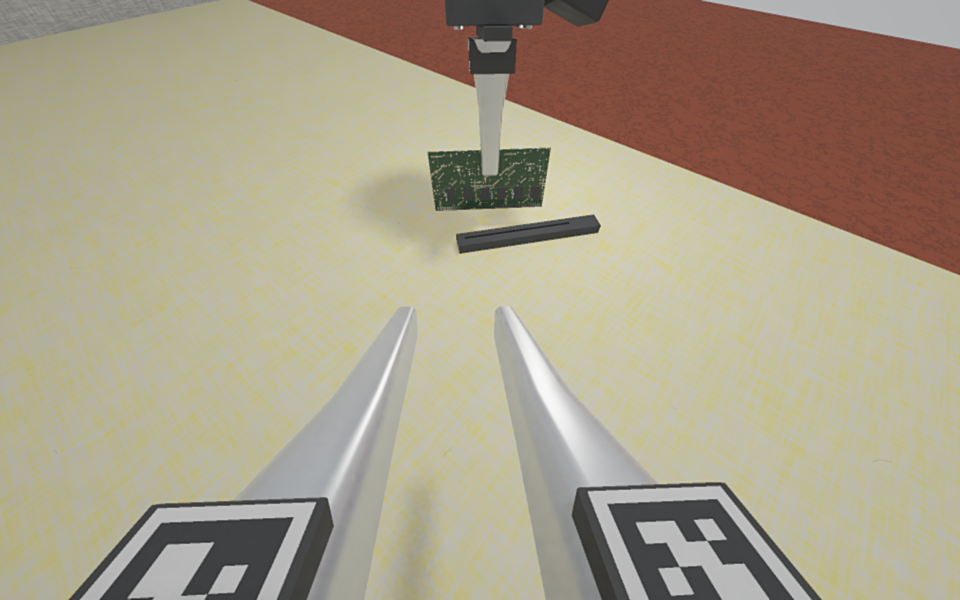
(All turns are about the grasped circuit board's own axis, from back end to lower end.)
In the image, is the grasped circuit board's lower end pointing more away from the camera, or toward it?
Away

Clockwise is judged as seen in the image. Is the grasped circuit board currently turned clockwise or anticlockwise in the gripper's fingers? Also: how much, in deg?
0°
